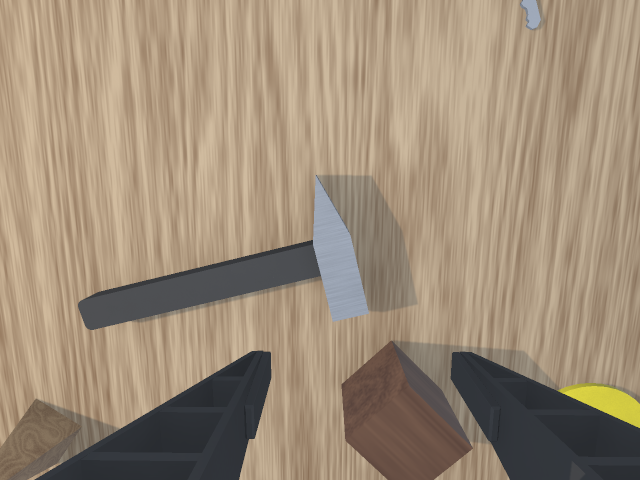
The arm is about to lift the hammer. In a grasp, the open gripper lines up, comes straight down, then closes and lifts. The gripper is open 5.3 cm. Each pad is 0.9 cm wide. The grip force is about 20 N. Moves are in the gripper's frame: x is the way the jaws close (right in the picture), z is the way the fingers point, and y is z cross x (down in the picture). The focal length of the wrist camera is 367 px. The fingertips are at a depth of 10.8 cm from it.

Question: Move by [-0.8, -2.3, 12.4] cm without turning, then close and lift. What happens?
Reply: It's held firmly, and lifts cleanly.

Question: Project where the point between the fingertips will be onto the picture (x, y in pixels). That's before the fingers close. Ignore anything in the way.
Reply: [330, 227]

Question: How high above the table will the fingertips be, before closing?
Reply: 1.4 cm

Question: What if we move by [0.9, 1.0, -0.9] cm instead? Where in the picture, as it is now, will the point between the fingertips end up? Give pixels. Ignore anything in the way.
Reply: [396, 415]

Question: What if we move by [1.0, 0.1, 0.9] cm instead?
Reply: [388, 353]
